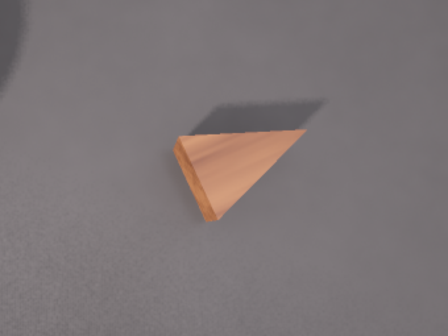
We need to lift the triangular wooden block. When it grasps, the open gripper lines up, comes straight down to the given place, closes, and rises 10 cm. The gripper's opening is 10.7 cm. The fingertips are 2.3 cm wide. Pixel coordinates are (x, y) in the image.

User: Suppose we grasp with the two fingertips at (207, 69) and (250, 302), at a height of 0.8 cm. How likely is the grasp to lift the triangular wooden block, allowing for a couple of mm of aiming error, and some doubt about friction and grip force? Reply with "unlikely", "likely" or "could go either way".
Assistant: likely
